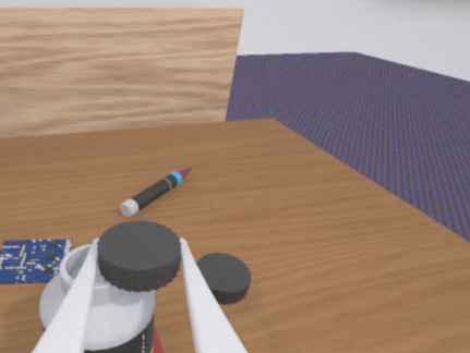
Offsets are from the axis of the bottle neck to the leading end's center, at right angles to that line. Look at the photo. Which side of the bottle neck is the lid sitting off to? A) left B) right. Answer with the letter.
B

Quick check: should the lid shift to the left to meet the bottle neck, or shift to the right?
It should shift to the left.

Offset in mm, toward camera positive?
2.4 mm
